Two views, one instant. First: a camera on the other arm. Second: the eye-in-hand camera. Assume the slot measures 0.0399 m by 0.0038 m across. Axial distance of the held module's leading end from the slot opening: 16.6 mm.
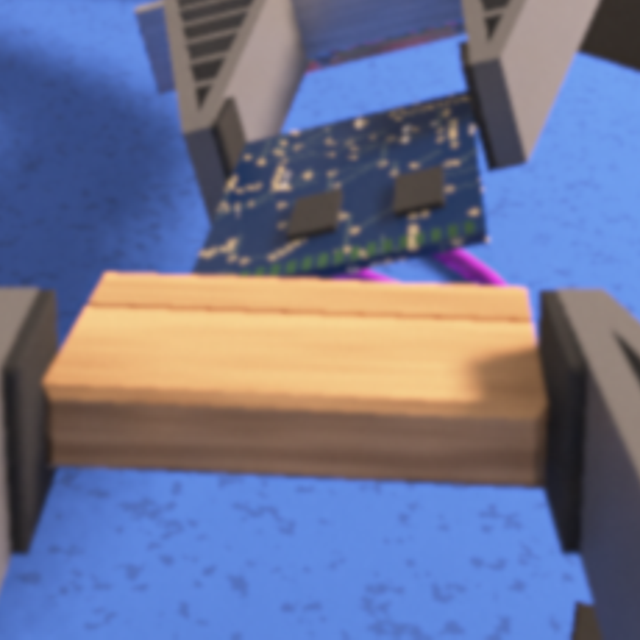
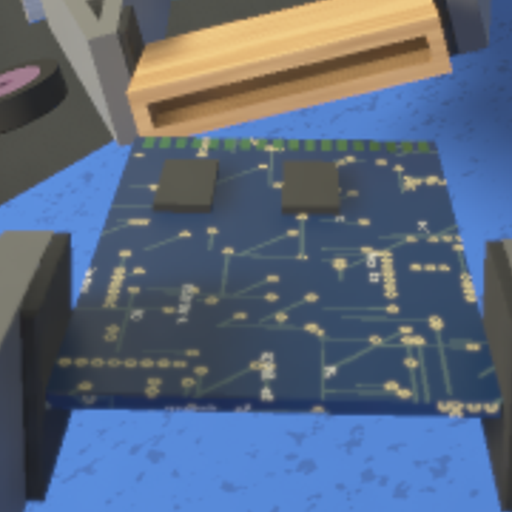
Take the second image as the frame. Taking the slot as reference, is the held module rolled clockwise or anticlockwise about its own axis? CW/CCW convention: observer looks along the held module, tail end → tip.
Clockwise
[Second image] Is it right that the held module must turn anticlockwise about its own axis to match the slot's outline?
Yes
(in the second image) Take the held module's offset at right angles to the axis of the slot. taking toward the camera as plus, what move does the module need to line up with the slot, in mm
+2.5 mm
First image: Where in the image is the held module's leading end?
(332, 271)
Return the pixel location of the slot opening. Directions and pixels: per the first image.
(313, 316)
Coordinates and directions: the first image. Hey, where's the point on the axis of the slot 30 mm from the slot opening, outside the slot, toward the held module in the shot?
(333, 209)
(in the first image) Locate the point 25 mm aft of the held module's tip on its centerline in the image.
(345, 194)
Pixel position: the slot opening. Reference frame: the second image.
(288, 82)
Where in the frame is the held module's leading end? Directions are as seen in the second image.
(284, 144)
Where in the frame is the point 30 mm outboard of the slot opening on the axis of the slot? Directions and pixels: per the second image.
(285, 165)
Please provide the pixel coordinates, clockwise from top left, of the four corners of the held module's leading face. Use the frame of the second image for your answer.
(135, 135), (434, 140), (434, 152), (135, 147)
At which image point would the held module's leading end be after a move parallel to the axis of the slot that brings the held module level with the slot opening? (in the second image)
(286, 99)
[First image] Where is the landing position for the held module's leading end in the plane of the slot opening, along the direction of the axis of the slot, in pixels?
(321, 337)
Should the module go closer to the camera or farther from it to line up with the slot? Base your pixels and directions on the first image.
Closer
